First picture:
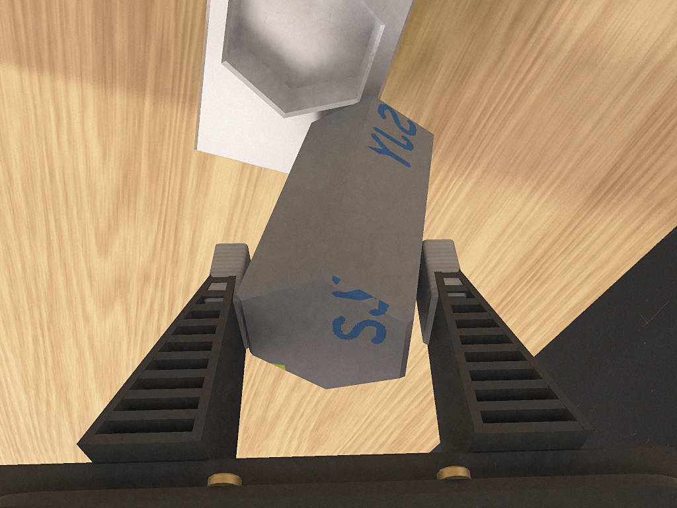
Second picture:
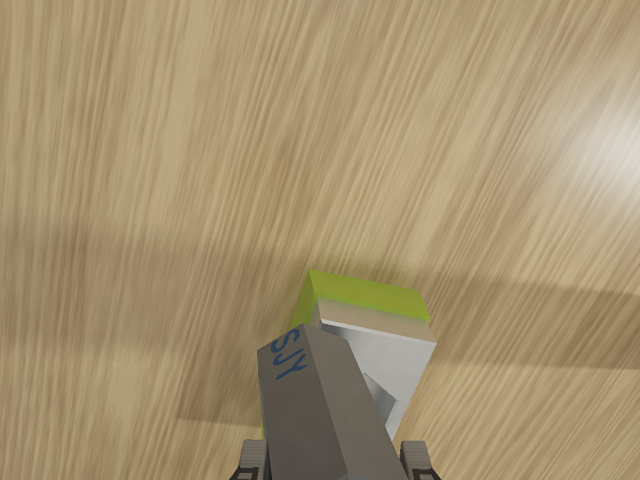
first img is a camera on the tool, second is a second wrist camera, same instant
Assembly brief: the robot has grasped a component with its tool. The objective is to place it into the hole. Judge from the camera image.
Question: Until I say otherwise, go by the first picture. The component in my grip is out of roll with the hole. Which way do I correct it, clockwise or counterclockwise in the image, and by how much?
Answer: Clockwise, by 16°.

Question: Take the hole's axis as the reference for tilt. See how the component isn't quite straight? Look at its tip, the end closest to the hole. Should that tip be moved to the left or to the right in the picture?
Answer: Left

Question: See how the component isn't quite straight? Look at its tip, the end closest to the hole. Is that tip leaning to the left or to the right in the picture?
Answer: Right

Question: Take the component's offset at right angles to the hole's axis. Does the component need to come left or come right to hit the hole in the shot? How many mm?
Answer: Left, 23.4 mm

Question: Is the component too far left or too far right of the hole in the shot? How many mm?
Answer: Right, 23.4 mm

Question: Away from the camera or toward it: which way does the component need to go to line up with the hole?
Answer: toward
